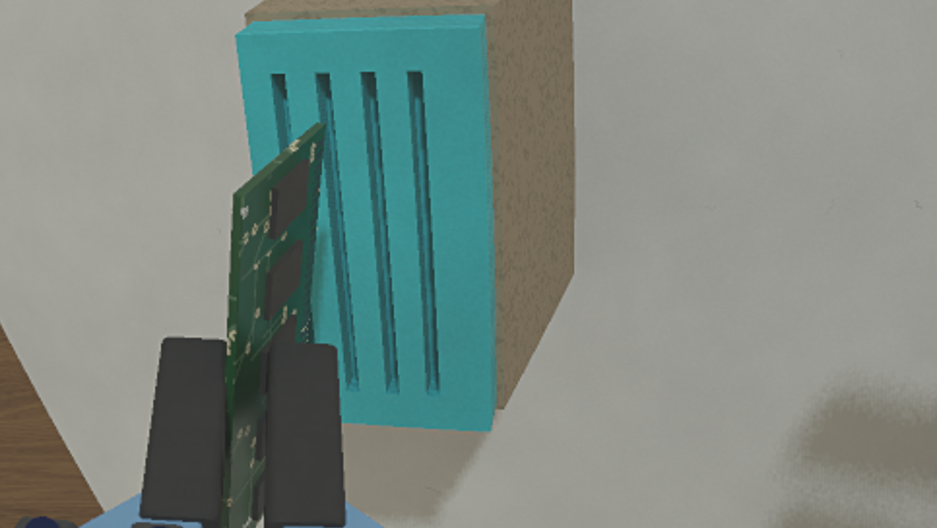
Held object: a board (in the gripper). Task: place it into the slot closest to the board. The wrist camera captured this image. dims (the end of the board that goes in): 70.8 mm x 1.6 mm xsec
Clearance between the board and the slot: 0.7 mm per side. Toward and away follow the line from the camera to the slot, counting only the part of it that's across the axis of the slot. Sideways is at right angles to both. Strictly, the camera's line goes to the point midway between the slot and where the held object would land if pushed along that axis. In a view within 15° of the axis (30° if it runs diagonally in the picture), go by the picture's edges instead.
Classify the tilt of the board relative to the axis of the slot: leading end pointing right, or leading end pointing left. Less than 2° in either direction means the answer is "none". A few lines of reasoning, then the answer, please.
Leading end at x=305, y=309
30 mm back along its center line: x=237, y=397
If it were straight, that would be at x=252, y=405
The difference has a component of 17.0 px left
At about 6.53 px/mm, that's 17.0 / 6.53 = 2.6 mm
Its rear end leans asin(2.6 / 30) = 5° that way, so its leading end points right
Final answer: Right

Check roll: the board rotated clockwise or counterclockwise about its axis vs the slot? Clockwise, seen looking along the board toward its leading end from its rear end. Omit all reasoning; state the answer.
Clockwise

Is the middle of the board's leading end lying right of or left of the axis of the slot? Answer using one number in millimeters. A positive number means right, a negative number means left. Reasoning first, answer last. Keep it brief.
Leading end at x=305, y=309, slot at x=339, y=244
Gap along the axis ≈ 26.4 mm
Pushed straight in, it lands at x=341, y=244
Its miss has a component of 2.0 px right
Scale that way ≈ 4.95 px/mm
Offset = 2.0 / 4.95 = 0.4 mm
Final answer: 0.4
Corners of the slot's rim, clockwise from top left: x=314, y=73, x=329, y=73, x=359, y=391, x=346, y=390
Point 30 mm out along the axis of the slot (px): x=297, y=319
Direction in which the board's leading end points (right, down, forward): [0.35, -0.31, 0.88]
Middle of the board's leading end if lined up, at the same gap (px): x=303, y=309
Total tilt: 5°
